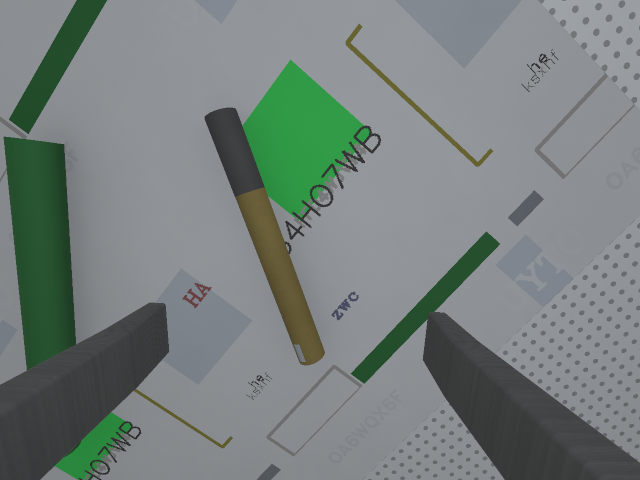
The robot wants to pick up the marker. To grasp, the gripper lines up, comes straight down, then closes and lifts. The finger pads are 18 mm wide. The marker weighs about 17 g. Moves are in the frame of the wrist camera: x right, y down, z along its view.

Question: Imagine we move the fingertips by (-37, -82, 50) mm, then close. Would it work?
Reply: Yes

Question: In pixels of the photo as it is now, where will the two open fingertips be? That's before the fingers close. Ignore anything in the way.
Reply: (146, 135) and (317, 142)
